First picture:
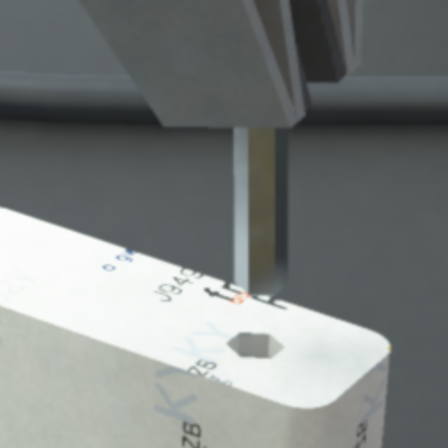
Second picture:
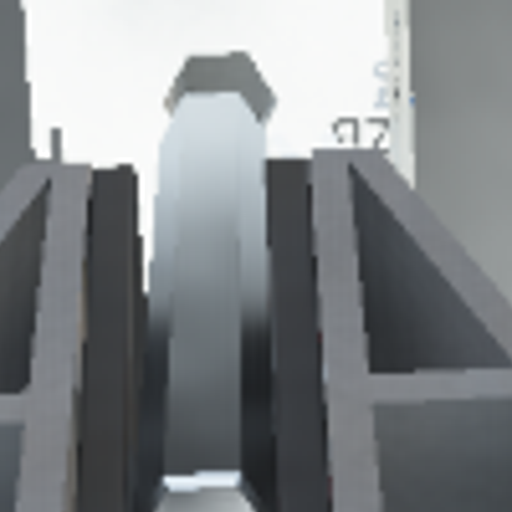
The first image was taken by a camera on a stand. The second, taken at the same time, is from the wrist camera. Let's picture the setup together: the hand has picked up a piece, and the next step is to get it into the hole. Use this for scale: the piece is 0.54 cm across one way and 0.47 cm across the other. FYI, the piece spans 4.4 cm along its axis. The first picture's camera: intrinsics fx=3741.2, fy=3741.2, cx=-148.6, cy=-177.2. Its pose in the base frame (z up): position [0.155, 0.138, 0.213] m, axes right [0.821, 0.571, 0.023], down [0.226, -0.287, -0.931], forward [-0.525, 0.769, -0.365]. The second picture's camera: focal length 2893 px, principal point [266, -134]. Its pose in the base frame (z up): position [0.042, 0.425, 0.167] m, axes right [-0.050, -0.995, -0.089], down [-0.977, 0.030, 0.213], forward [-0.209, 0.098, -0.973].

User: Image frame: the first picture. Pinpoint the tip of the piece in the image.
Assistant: [261, 285]

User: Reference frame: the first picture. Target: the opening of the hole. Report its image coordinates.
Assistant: [255, 345]

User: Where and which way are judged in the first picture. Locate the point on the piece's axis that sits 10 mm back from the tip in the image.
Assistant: [261, 201]

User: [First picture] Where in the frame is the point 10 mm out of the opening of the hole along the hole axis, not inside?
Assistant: [261, 259]

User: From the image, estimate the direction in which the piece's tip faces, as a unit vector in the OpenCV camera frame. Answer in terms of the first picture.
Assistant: [0.05, 0.90, 0.43]

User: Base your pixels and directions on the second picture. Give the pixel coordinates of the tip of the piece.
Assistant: [213, 136]

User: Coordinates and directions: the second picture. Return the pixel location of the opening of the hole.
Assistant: [220, 102]

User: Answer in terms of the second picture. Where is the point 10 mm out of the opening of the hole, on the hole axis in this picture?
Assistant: [199, 162]

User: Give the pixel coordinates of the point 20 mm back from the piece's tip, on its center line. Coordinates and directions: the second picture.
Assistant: [210, 285]

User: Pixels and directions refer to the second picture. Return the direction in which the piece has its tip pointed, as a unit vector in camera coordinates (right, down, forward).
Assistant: [-0.01, -0.23, 0.97]

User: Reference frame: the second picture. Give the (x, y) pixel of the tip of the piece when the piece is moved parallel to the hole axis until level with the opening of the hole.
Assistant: [228, 94]

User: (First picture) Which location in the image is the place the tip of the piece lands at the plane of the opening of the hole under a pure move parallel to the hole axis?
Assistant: [256, 348]

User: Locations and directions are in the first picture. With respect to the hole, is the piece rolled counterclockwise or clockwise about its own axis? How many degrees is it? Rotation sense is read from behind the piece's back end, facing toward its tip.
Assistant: 0°

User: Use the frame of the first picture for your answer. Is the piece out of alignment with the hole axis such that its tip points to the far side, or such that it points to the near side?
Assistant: far side

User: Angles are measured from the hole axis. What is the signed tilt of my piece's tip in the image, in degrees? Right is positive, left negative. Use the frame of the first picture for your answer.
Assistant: 4°

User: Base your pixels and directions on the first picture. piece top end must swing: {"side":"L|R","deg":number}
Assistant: {"side":"R","deg":4}

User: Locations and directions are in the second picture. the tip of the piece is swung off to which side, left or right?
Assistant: left

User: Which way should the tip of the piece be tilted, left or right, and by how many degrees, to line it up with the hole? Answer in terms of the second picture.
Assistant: Right, 6 degrees

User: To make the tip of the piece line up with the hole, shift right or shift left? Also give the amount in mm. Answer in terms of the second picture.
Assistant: 0 mm

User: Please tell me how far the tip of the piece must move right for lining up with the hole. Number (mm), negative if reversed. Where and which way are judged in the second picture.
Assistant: 0
